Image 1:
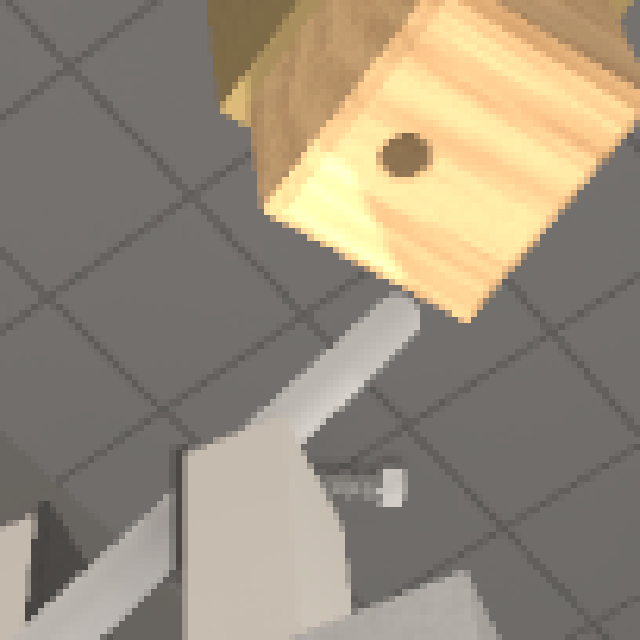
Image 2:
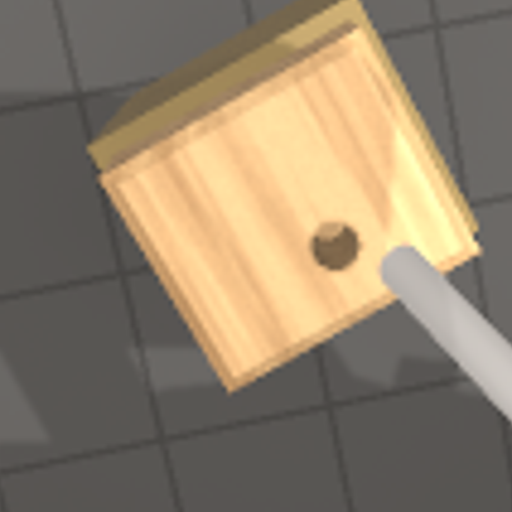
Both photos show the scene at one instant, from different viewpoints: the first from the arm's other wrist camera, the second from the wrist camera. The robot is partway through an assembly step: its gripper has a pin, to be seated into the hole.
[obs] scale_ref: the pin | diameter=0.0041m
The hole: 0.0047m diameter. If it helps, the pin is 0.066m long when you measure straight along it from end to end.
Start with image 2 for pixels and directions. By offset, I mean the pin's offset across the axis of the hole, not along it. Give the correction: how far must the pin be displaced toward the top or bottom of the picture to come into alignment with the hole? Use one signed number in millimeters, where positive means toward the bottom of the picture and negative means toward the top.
+1.7 mm
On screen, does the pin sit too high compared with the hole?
Yes
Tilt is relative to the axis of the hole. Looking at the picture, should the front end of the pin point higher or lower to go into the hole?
lower
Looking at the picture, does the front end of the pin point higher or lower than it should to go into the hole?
higher
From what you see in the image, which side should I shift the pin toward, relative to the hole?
The left
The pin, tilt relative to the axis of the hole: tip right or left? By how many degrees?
left, 23°
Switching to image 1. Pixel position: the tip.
[399, 316]
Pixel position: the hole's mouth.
[406, 158]
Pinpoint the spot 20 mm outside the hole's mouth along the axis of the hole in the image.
[436, 277]
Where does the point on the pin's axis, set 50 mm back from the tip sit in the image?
[100, 597]
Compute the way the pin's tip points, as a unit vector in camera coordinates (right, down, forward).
[0.48, -0.36, 0.80]
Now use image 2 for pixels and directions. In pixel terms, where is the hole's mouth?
[335, 247]
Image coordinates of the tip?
[399, 265]
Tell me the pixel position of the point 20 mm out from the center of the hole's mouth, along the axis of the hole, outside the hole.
[348, 284]
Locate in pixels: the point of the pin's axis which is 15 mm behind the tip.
[487, 358]
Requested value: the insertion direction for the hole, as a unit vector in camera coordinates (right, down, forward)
[-0.10, -0.31, 0.95]
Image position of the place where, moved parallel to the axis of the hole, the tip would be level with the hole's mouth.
[379, 229]
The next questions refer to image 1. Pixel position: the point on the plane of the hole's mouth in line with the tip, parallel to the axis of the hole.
[371, 192]
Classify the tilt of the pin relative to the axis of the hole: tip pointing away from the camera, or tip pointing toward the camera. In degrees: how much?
away, 17°
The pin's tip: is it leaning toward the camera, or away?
away
